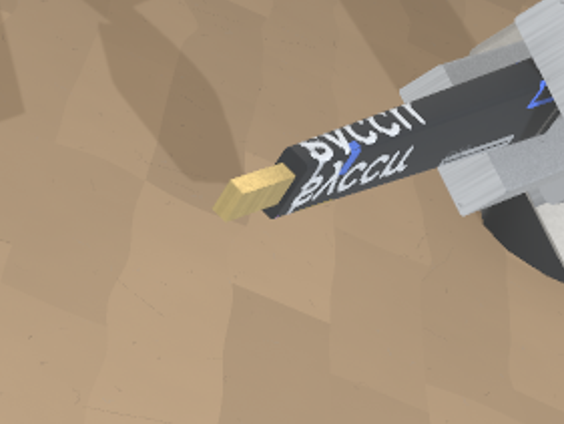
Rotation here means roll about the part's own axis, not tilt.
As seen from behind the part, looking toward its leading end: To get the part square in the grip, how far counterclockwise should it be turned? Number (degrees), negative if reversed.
21
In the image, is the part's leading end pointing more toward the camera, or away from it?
Toward
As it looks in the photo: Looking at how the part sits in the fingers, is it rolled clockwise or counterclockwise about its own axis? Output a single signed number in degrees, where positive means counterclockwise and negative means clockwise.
21
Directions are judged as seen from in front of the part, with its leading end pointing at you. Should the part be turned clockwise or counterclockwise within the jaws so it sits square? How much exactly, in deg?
21° clockwise
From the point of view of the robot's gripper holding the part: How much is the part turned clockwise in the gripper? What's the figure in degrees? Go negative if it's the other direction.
21
